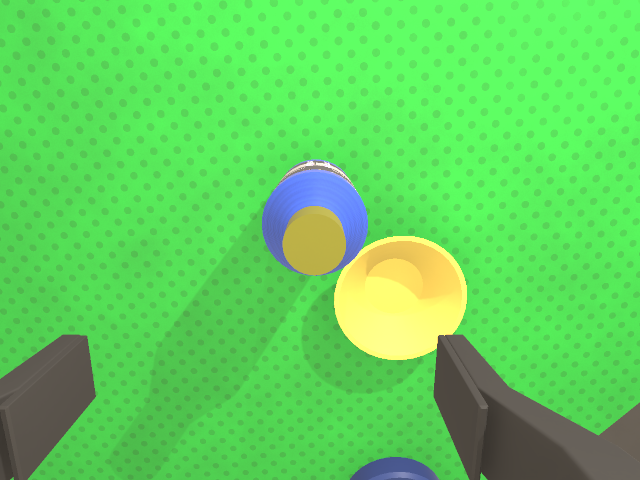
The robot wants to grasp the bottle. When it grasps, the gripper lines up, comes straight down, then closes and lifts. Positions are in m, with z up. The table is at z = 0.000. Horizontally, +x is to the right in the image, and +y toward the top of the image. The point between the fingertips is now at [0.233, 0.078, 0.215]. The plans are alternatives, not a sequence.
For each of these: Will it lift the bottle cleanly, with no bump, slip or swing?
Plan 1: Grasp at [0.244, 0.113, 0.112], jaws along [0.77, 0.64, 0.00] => No
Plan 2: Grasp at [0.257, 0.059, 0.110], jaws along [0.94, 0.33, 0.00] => No
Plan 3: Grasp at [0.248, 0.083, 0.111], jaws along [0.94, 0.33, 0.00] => Yes
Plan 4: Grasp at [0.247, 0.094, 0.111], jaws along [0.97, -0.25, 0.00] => Yes
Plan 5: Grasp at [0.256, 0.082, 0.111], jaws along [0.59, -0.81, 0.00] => Yes
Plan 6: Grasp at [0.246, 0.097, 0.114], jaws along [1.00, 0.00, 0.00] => Yes
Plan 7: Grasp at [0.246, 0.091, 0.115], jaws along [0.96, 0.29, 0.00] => Yes
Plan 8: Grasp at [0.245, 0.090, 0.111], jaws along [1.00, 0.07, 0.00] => Yes
